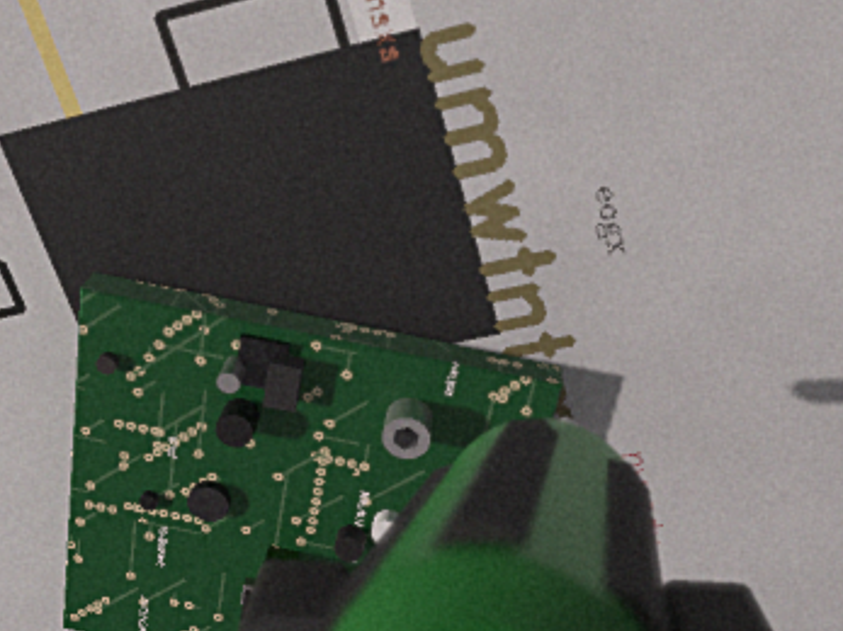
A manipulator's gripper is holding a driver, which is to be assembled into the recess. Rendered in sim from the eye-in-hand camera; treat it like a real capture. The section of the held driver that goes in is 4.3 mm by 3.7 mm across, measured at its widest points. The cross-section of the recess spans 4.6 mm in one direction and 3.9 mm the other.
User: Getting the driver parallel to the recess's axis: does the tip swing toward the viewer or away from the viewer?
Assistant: toward

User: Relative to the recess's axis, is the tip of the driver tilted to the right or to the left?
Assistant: right

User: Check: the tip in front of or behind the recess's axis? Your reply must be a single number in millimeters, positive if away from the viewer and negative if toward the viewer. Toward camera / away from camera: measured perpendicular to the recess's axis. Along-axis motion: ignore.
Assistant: -11

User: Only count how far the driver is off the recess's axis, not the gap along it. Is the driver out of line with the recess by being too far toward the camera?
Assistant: Yes

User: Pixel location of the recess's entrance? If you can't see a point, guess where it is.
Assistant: (406, 438)

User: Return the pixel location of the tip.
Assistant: (565, 430)

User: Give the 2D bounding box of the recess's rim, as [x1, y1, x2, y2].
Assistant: [393, 427, 419, 449]

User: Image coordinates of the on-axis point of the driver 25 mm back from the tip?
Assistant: (556, 466)

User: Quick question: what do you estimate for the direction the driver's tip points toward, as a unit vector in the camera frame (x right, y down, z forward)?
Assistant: [0.20, -0.01, 0.98]

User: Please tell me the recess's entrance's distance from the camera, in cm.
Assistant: 17.5 cm

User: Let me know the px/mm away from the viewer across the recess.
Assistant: 5.2

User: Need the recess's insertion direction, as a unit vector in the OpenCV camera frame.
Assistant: [0.10, -0.41, 0.91]

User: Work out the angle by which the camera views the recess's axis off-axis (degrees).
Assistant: 34

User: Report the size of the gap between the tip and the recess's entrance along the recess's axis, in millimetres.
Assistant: 12

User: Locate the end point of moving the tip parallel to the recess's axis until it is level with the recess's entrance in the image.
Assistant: (562, 388)

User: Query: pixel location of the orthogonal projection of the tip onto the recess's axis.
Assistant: (399, 482)
